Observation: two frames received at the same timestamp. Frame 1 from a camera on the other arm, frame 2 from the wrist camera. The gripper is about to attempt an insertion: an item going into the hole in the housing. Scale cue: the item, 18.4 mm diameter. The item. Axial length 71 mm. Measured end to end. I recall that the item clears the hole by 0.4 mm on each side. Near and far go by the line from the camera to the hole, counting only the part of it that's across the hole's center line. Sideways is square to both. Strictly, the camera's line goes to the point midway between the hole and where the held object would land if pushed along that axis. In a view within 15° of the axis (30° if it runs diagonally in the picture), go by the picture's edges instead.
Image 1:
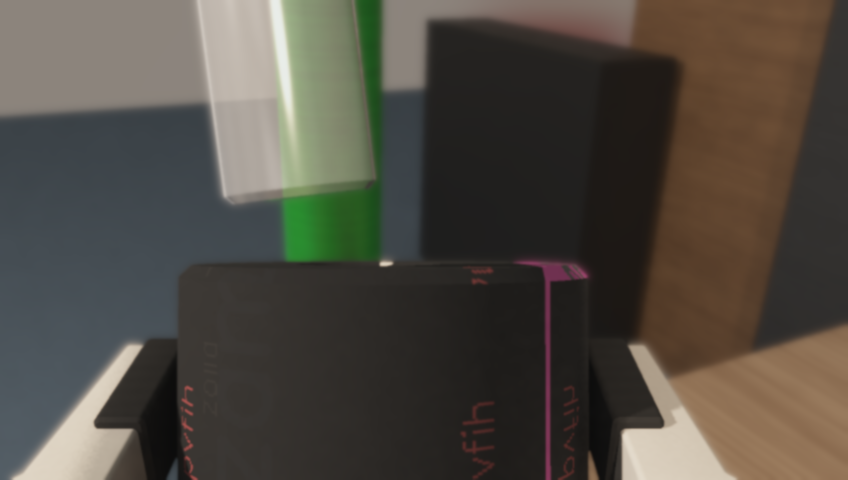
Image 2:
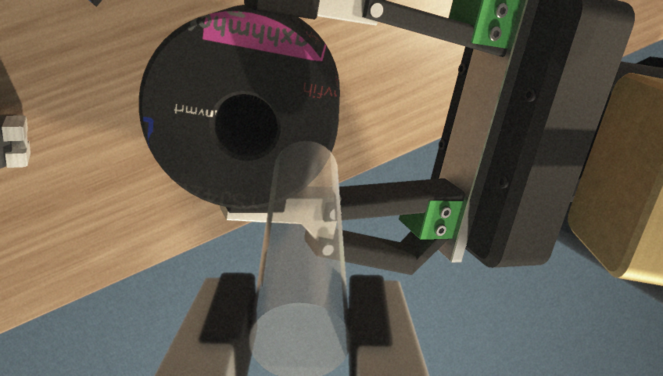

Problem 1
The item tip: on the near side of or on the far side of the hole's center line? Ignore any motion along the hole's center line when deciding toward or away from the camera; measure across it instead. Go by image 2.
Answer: far side
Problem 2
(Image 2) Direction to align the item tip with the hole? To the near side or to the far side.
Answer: near side
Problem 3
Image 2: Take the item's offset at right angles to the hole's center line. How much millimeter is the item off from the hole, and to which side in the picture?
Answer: 21 mm to the right
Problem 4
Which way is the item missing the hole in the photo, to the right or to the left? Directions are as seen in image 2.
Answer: It's missing it to the right.
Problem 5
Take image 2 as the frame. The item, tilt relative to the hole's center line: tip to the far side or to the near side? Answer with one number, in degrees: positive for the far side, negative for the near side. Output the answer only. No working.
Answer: -5.8
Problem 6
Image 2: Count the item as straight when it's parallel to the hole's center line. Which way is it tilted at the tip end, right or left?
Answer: left
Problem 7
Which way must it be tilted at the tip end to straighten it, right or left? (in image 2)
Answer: right
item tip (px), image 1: (302, 196)
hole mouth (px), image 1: (369, 263)
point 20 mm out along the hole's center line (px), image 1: (369, 130)
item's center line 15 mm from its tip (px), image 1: (286, 73)
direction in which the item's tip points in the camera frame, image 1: [0.12, 0.99, 0.06]
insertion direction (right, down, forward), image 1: [0.00, 1.00, -0.01]
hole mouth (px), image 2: (245, 126)
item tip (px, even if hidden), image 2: (306, 168)
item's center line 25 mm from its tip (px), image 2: (304, 212)
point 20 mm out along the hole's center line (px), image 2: (232, 145)
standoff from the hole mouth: 9 mm
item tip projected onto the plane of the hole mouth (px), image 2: (307, 159)
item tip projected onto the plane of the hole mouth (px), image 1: (302, 267)
